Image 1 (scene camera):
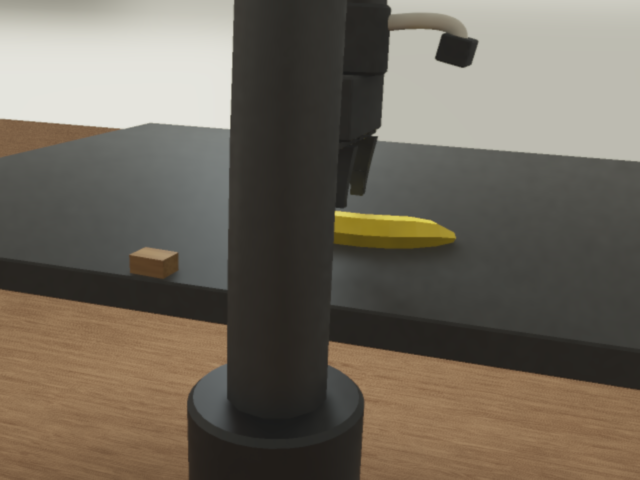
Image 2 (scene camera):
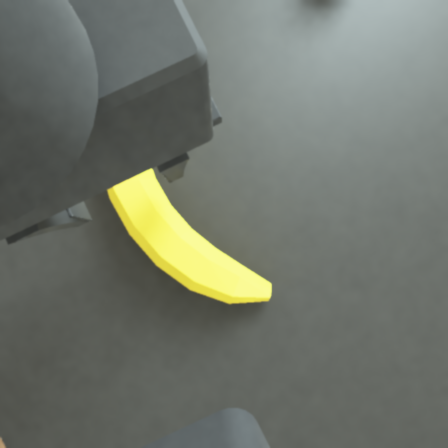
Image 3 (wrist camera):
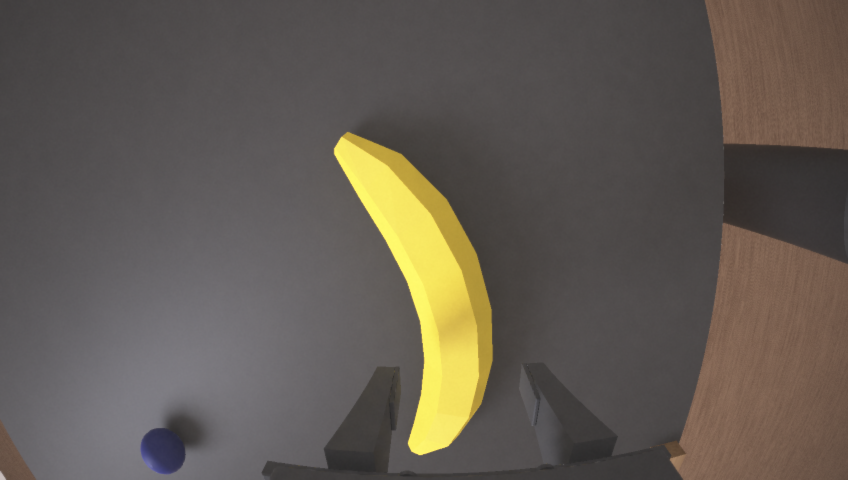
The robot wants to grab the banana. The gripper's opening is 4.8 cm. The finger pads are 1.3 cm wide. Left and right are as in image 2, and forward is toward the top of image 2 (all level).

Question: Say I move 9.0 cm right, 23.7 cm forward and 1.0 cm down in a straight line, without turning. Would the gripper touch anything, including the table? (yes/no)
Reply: no
